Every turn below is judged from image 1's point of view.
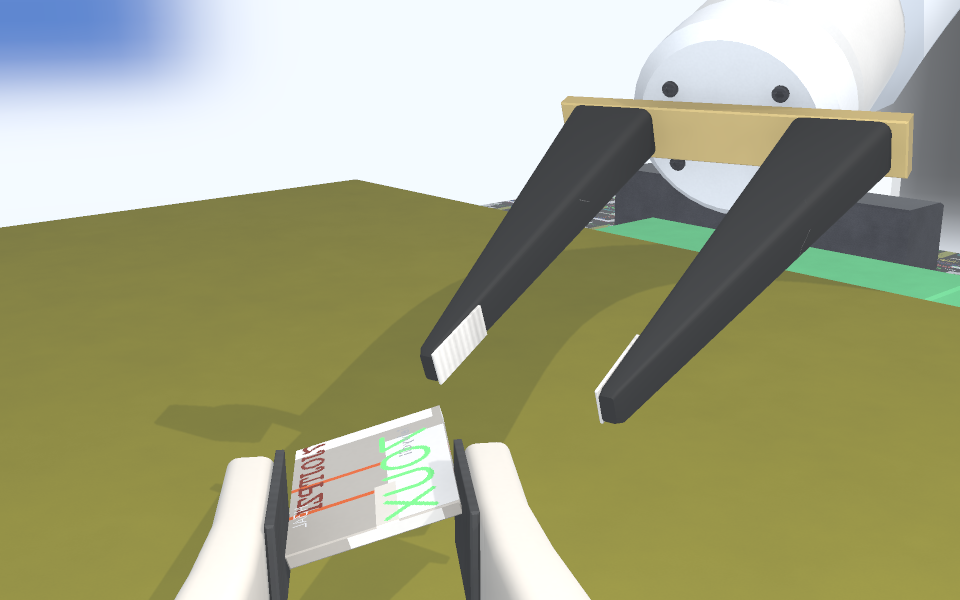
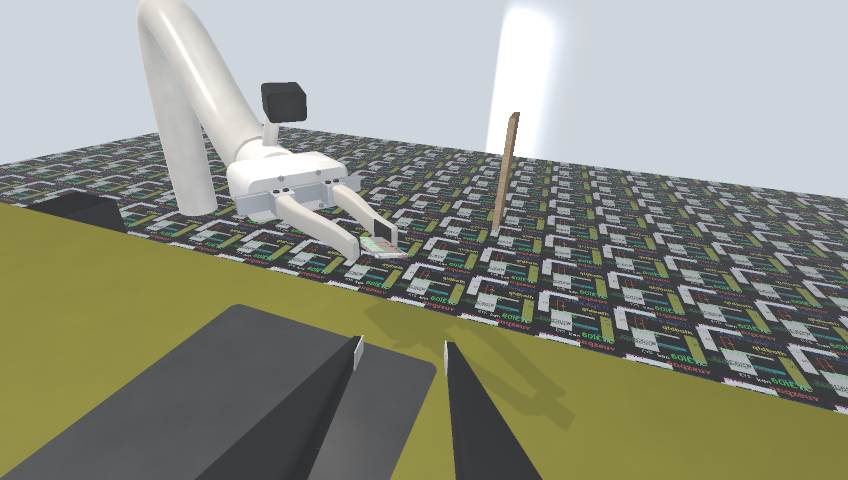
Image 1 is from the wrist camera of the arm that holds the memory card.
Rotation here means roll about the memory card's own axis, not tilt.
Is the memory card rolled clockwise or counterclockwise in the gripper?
Counterclockwise

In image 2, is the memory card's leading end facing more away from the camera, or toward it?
Toward

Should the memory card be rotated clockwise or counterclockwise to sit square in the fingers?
Clockwise
